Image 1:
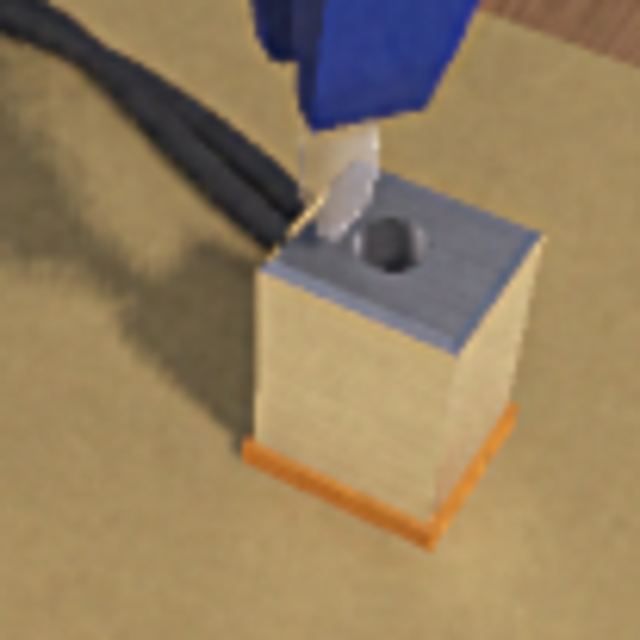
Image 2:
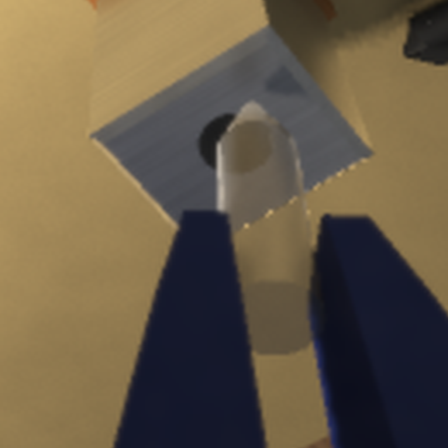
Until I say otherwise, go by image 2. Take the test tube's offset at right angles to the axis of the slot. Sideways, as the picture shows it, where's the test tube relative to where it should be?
Too far right

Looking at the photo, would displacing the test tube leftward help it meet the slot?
Yes

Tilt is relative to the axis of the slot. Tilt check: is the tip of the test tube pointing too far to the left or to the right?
right

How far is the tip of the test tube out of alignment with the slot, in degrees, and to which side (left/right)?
3 degrees, right

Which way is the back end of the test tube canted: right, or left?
It's canted left.

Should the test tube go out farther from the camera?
Yes
